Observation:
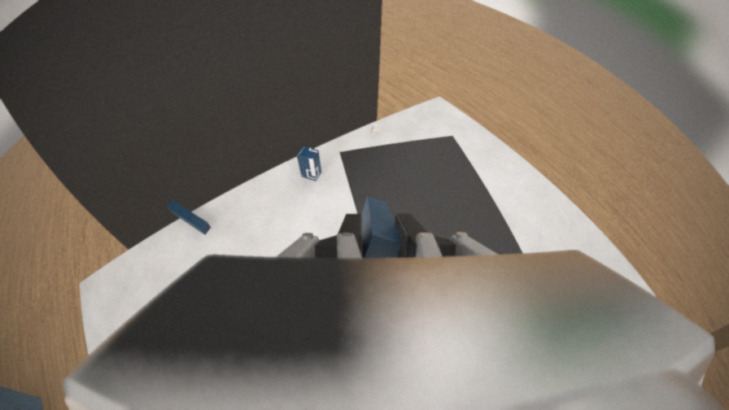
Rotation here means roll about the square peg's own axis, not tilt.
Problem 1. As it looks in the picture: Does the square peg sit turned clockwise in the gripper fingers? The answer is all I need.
yes
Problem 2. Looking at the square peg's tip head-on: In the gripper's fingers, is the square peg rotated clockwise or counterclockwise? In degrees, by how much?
18 degrees counterclockwise
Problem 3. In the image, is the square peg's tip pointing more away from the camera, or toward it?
away
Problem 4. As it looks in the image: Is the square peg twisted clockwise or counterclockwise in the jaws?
clockwise
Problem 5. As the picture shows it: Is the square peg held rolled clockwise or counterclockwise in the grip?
clockwise
